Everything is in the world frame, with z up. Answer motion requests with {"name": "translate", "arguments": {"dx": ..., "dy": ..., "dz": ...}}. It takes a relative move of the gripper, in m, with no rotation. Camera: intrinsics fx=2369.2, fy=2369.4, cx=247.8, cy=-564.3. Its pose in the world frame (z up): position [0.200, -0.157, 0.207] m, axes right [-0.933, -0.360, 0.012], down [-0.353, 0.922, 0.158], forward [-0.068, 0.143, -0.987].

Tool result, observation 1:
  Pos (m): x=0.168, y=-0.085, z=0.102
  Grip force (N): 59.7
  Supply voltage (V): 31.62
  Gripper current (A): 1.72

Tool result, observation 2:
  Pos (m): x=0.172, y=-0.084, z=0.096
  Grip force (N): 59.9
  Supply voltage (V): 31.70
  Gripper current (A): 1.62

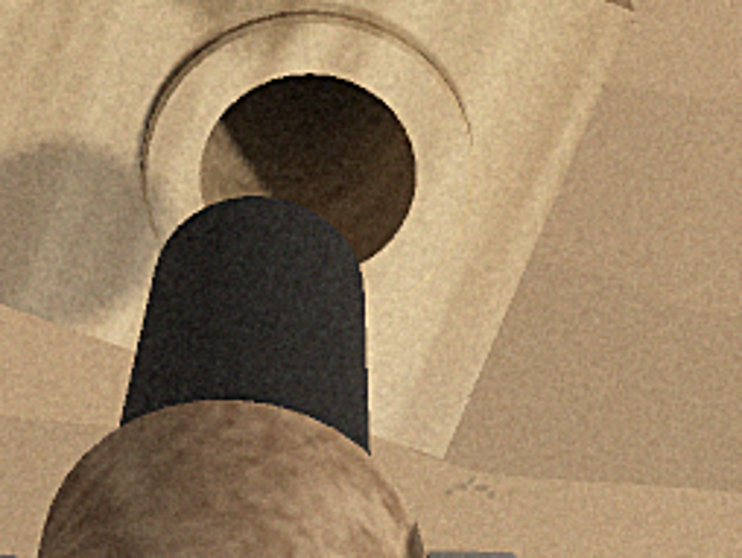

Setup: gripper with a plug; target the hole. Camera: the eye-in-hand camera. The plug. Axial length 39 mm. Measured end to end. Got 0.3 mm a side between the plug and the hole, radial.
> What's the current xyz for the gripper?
x=0.172, y=-0.084, z=0.096
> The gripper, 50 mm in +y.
{"name": "translate", "arguments": {"dx": 0.000, "dy": 0.050, "dz": 0.000}}
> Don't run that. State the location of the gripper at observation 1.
x=0.168, y=-0.085, z=0.102
